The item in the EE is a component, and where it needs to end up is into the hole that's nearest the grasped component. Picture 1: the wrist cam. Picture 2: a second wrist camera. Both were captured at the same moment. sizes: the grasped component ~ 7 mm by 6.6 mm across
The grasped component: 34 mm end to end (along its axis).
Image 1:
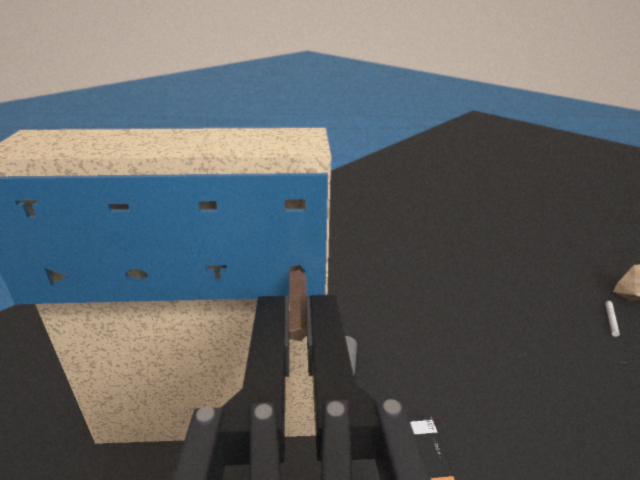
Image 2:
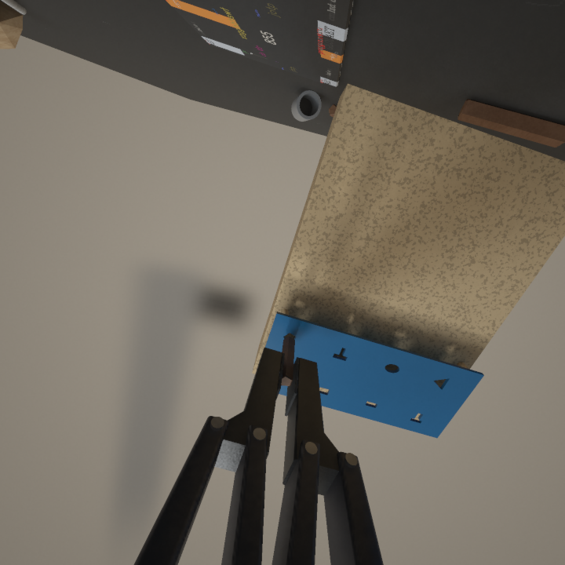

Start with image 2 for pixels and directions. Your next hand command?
It's lined up and straight, so guide it straight in.
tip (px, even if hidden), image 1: [297, 275]
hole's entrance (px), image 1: [296, 272]
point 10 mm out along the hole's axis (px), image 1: [296, 287]
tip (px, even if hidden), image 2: [289, 341]
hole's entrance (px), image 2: [289, 338]
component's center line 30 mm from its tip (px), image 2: [286, 375]
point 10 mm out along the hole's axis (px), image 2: [288, 348]
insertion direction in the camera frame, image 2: [0.06, -0.39, 0.92]
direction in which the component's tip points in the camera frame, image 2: [0.05, -0.38, 0.92]
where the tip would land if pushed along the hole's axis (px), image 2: [289, 338]
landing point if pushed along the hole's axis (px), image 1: [297, 272]
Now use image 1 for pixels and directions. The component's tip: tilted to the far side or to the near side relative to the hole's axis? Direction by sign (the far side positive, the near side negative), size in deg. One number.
-1
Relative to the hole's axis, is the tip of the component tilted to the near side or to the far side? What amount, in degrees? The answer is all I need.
near side, 1°
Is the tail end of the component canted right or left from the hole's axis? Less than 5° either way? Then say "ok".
ok
